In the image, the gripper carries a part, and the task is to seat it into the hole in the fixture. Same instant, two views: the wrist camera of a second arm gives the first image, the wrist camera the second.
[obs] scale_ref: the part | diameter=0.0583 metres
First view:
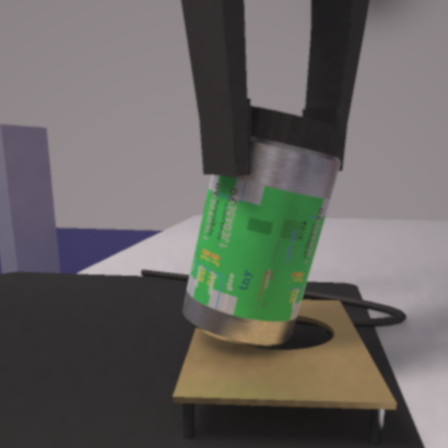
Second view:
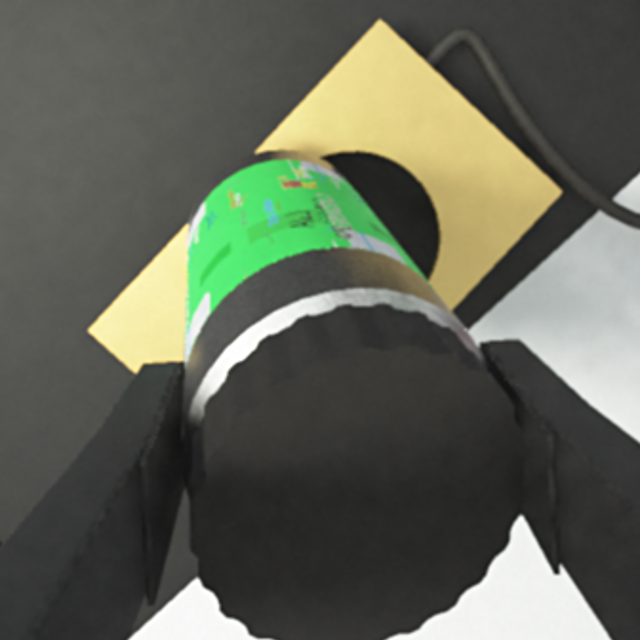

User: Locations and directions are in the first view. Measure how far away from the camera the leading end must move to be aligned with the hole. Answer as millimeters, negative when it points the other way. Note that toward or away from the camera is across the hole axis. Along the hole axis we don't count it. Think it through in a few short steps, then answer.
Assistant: The first view: leading end at (236, 324), hole at (277, 329)
The second view: leading end at (276, 231), hole at (353, 238)
Let g be the gap along the axis, d the offset away from the first view's camera, and s the offset to the right in the first view
s ≈ -22.4 mm
In the first view it looks 1.9 mm out along the axis: 0.95 g + 0.32 d + 0.01 s = 1.9
In the second view it looks -23.1 mm across the axis (right is positive): 0.91 d + 0.42 s = -23.1
Solving: g = 7.3 mm, d = -15.0 mm
So: 15.0
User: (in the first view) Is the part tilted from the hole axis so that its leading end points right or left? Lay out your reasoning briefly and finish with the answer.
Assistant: Leading end at (236, 324)
50 mm back along its center line: (259, 231)
If it were straight, that would be at (237, 228)
The difference has a component of 22.3 px right
At about 2.02 px/mm, that's 22.3 / 2.02 = 11.0 mm
Its tail end leans asin(11.0 / 50) = 13° that way, so its leading end points left
So: left
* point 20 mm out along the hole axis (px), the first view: (279, 294)
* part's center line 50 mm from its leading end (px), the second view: (304, 314)
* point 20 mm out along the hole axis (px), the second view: (360, 256)
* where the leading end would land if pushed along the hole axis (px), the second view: (276, 225)
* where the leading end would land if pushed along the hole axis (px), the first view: (235, 338)
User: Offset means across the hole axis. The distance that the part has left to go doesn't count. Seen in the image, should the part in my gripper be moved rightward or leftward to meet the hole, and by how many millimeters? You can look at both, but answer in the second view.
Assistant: Rightward, 25.5 mm
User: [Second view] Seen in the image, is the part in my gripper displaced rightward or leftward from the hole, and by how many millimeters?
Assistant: Leftward, 25.5 mm
